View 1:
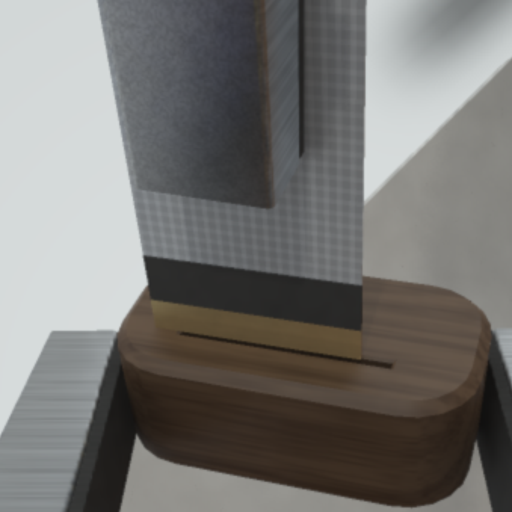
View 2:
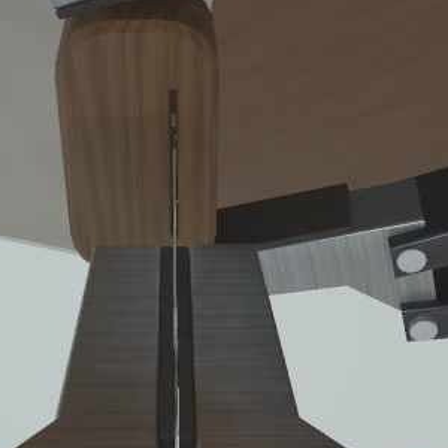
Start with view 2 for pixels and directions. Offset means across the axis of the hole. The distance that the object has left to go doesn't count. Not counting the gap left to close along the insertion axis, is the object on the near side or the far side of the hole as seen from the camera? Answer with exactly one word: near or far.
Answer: far
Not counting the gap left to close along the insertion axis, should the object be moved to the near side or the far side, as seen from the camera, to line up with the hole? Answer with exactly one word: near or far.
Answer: near
